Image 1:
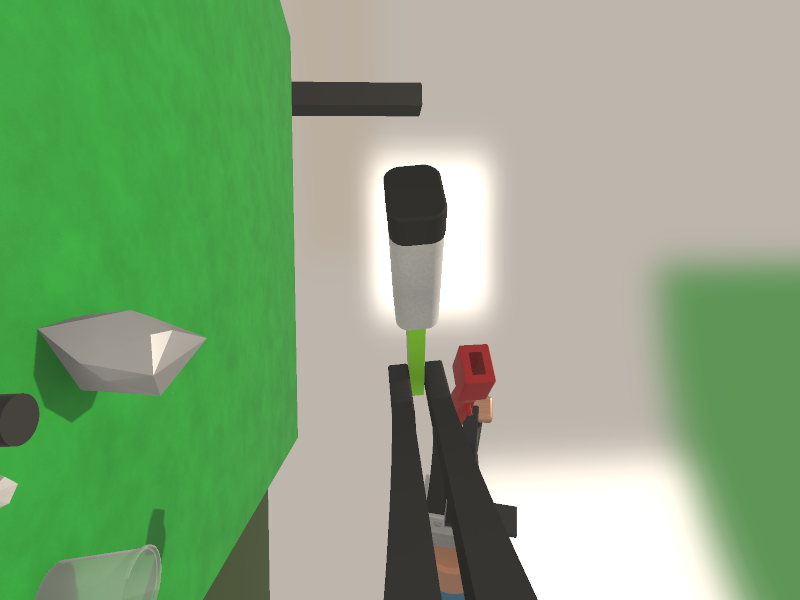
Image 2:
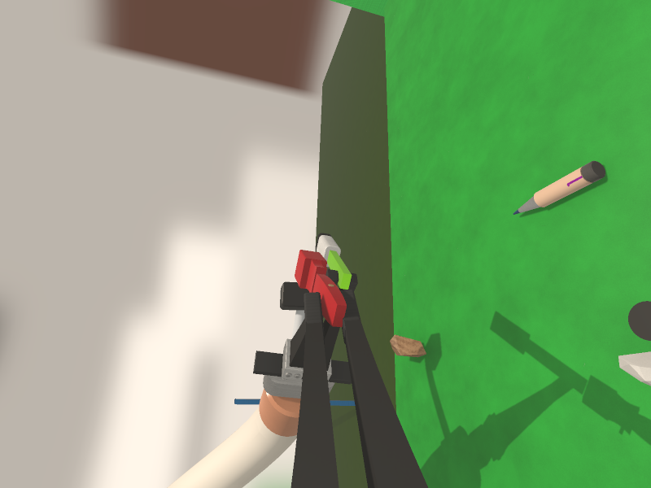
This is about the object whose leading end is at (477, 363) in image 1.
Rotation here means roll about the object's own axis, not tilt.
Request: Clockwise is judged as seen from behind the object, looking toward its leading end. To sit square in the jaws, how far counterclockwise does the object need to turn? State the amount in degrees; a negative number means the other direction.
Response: 15

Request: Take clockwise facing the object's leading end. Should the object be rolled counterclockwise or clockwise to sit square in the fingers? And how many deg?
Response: Clockwise, 15°

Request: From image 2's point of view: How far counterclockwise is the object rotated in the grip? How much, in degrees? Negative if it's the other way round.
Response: -15
